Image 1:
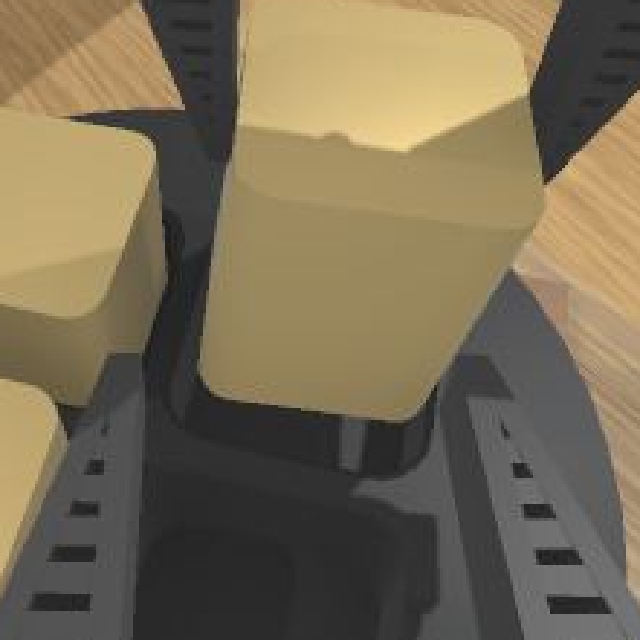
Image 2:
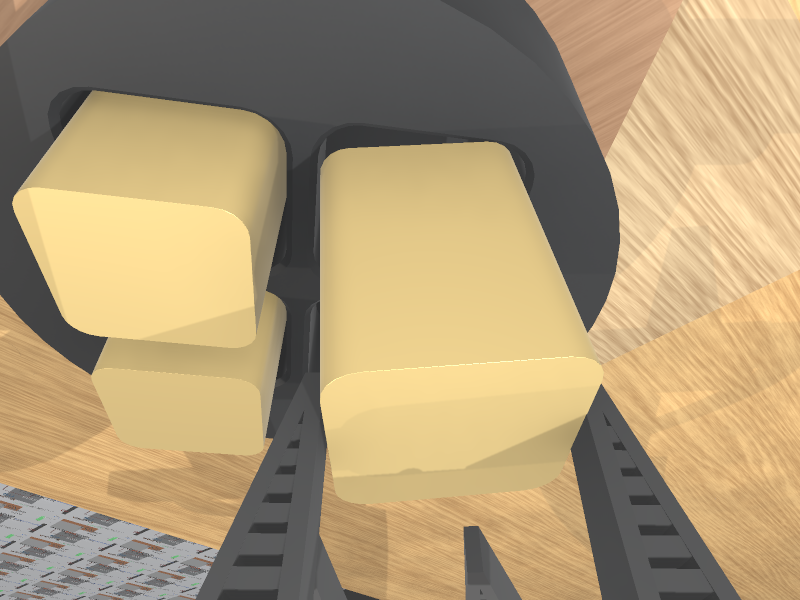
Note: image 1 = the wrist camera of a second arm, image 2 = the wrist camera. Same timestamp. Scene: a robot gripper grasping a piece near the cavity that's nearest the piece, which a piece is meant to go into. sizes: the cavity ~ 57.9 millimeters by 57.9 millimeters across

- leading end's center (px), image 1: (314,312)
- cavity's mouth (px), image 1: (309,338)
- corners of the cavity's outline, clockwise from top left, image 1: (219,220), (444,263), (417,482), (157,422)
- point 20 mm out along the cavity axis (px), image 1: (316,293)
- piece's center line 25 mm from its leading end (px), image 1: (335,250)
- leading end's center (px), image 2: (415,224)
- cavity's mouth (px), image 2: (412,223)
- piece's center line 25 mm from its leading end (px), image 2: (426,285)
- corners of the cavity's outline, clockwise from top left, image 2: (319,124), (538,152), (482,297), (311,280)
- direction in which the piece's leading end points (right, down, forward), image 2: [-0.09, -0.72, 0.69]
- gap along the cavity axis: 5.2 mm
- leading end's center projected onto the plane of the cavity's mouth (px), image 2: (415,212)
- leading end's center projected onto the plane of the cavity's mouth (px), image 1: (312,323)

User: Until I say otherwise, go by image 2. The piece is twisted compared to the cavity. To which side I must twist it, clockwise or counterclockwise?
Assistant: Clockwise

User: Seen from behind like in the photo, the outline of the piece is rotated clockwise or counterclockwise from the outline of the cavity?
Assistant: counterclockwise

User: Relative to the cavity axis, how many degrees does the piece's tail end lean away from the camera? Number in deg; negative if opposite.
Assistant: -2

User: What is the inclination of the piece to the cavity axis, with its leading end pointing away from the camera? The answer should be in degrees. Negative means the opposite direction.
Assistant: 2

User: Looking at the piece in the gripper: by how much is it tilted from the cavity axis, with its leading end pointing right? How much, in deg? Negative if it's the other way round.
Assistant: -6

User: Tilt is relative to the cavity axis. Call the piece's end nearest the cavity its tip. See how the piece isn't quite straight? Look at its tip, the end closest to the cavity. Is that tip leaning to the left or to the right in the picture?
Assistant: Left

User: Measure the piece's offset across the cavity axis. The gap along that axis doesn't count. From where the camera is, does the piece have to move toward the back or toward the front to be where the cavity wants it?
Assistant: back

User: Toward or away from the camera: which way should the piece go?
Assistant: Away from the camera

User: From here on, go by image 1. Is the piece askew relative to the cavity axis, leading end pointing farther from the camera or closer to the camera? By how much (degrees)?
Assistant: 2 degrees closer

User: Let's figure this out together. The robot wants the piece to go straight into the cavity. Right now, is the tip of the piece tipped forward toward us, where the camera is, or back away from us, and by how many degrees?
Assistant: Forward toward us, 2 degrees.

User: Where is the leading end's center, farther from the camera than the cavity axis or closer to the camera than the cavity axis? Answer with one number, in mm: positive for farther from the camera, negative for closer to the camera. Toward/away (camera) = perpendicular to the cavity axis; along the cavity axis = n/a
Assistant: 4.3

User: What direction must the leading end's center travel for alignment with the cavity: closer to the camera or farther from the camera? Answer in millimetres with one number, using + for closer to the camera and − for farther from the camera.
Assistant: 4.3
